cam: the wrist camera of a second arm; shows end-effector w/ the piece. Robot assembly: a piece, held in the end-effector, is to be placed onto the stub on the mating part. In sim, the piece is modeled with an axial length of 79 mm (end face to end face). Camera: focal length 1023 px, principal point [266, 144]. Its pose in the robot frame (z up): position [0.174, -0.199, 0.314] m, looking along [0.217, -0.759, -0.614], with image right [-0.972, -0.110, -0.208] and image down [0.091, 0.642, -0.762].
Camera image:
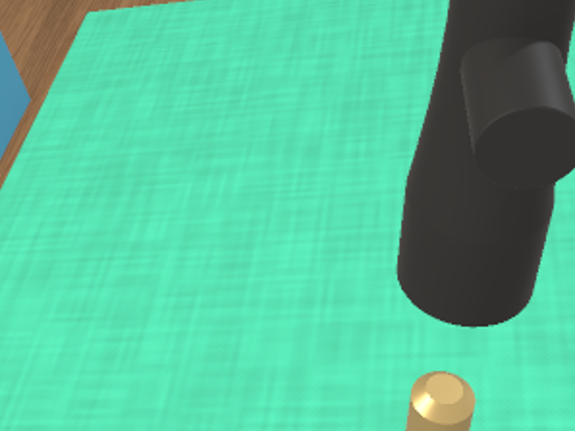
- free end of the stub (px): [444, 388]
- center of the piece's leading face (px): [464, 276]
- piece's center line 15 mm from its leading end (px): [491, 125]
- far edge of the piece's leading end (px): [472, 230]
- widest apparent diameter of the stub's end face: 38 px
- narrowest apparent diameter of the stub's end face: 30 px
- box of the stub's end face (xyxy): [425, 373, 463, 404]
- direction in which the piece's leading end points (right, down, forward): [0.00, 0.76, 0.65]
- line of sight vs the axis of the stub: 37 degrees
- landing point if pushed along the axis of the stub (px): [444, 388]
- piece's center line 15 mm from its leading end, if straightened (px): [491, 125]
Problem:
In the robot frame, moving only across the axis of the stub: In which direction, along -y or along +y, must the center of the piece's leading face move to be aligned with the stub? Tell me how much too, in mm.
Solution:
0 mm
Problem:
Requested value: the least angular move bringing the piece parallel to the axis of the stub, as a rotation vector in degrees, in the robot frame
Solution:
[0, 0, 0]
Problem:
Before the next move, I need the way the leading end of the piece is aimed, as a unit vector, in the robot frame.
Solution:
[0.21, 0.00, -0.98]
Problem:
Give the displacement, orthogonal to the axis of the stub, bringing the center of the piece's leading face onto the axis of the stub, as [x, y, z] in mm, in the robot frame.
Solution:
[0.0, 0.0, 0.0]
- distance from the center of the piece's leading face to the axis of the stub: 0 mm
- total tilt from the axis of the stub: 0 degrees
